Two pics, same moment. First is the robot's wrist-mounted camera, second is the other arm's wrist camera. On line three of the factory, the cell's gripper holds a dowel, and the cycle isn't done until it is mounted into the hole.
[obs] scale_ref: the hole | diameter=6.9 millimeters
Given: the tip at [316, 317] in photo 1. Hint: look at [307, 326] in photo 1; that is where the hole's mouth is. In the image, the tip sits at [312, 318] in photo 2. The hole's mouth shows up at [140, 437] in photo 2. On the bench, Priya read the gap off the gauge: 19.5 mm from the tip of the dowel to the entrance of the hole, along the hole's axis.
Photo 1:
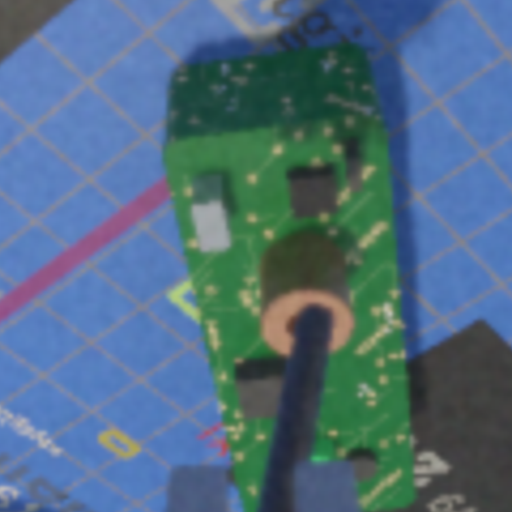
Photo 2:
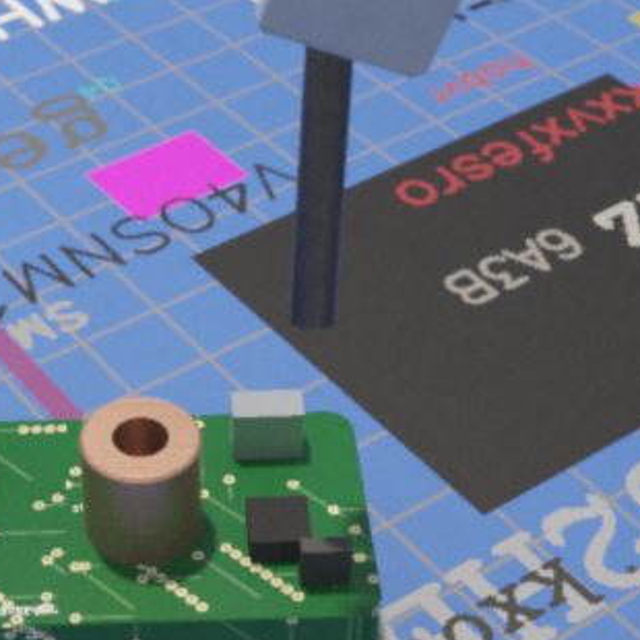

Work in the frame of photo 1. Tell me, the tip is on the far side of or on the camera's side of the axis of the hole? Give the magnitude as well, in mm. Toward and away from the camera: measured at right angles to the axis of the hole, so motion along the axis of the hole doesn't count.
Camera's side, 19 mm

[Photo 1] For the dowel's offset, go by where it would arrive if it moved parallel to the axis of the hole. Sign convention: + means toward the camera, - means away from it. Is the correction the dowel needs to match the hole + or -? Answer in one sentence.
The correction is -.

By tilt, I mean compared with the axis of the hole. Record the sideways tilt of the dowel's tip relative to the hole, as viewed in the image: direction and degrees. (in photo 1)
Right, 11°

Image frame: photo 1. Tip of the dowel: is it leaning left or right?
Right.

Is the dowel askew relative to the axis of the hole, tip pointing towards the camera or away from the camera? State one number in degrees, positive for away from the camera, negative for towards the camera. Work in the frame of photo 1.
1
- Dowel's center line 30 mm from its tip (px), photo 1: [282, 495]
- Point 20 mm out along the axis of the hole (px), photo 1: [316, 421]
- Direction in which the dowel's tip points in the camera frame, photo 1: [0.17, -0.58, 0.79]
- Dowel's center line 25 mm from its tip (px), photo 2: [325, 109]
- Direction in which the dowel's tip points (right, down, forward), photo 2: [0.00, 0.86, 0.51]
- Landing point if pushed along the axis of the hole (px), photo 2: [304, 443]
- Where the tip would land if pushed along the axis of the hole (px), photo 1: [306, 228]
